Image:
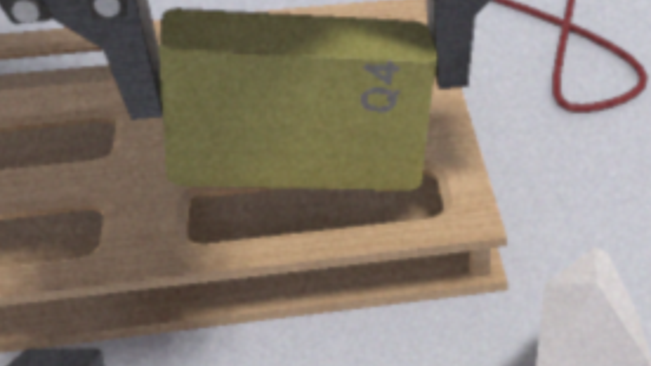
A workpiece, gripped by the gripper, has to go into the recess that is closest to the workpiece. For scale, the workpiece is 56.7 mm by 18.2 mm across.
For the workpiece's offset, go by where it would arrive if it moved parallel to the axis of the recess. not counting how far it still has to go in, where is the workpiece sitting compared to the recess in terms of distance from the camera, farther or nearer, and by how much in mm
farther, 3 mm
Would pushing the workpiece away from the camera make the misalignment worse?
Yes
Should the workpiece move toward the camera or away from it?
toward
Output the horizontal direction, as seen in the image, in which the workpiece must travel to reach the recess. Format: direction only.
right
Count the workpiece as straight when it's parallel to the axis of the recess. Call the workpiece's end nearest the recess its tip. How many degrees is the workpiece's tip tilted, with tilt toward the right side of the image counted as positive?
-9°
